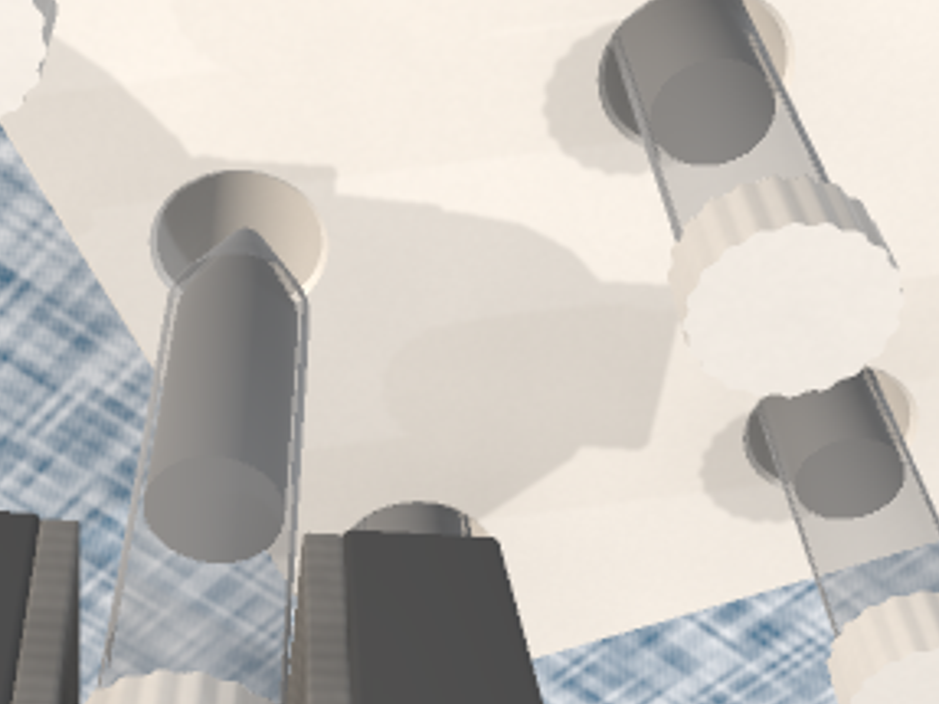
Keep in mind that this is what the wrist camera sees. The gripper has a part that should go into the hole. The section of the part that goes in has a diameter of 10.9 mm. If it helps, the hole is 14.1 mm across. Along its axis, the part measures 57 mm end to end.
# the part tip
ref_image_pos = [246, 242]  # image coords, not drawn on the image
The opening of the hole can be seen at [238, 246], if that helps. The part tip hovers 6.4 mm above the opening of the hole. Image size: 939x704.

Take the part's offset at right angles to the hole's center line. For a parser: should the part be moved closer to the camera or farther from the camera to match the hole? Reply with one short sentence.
It should be moved farther from the camera.
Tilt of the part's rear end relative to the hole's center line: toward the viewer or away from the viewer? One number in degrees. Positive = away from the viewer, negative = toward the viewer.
0
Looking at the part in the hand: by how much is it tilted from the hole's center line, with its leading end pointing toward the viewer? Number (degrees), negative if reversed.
0
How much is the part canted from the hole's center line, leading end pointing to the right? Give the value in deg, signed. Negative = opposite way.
2
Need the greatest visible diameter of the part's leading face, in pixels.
34 px
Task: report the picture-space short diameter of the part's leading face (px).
28 px
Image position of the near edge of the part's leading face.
[246, 228]
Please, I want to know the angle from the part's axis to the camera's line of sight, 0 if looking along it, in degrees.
33 deg
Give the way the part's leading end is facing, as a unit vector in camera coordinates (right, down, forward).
[0.09, -0.55, 0.83]
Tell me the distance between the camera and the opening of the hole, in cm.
14.7 cm
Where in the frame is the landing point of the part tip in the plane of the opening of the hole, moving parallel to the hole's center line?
[248, 199]
